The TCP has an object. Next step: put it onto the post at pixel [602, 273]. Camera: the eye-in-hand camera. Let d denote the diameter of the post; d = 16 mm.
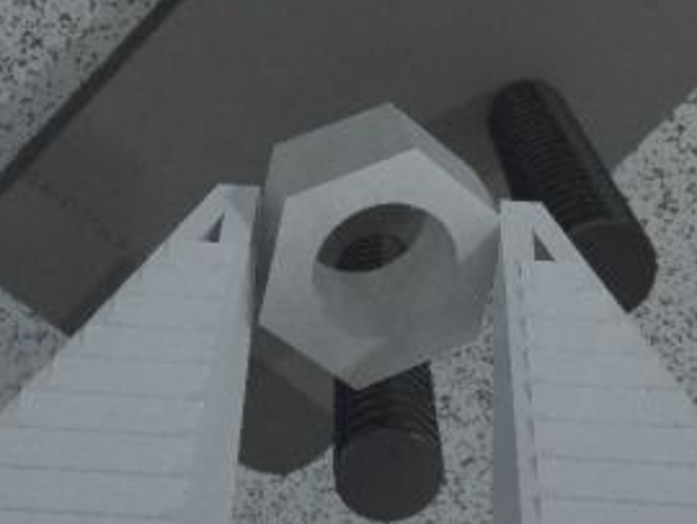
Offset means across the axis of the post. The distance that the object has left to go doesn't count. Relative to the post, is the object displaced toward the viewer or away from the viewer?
Toward the viewer

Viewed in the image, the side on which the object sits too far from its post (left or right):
Left

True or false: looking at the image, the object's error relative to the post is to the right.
False

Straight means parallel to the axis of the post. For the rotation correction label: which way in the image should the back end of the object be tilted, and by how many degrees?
Left, 9°

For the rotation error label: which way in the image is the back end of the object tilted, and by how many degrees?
Right, 9°

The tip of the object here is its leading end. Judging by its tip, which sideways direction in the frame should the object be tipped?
Right

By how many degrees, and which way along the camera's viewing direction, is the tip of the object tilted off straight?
3° toward the camera

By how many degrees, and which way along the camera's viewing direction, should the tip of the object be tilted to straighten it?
3° away from the camera
